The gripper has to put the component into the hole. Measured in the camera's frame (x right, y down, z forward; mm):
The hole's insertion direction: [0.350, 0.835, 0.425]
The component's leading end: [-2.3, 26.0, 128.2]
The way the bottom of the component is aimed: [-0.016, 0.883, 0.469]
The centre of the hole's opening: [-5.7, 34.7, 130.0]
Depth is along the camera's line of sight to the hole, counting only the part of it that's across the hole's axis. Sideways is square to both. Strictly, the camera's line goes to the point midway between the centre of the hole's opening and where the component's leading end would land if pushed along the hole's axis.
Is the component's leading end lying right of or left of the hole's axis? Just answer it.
right
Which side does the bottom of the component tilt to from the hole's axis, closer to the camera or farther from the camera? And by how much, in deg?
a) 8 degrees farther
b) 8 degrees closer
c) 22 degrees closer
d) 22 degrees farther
a
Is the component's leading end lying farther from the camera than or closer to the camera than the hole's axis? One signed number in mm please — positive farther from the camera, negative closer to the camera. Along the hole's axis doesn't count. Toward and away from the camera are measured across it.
+0.3
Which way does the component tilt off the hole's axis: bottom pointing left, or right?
left
